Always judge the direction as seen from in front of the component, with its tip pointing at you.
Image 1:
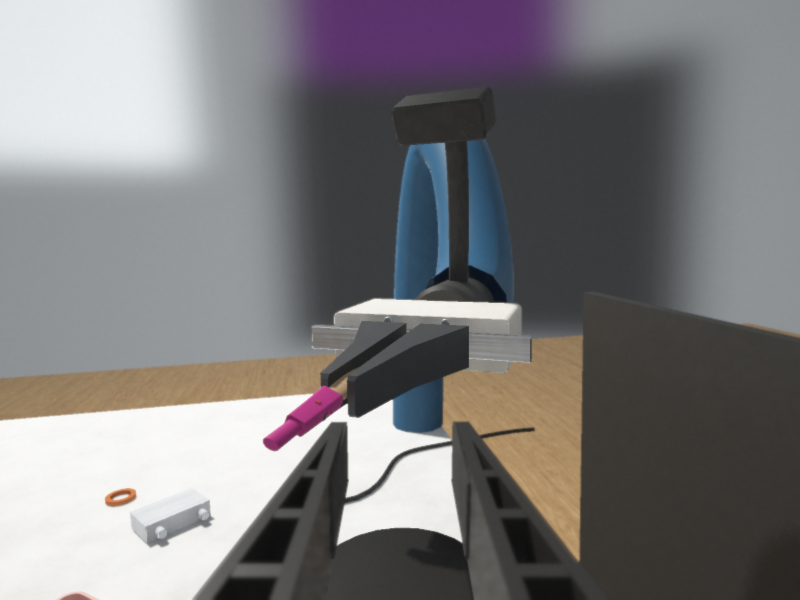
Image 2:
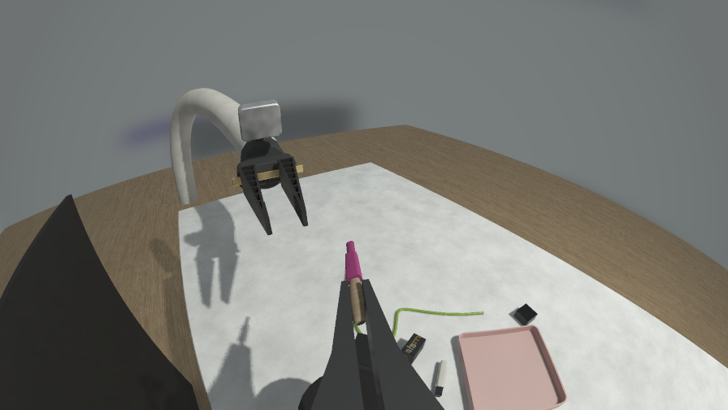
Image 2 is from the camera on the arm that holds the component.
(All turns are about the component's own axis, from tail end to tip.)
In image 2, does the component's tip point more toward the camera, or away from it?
Away
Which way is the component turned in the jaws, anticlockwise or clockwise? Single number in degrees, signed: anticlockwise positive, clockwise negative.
-24
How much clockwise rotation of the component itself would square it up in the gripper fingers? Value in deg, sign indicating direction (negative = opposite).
-24
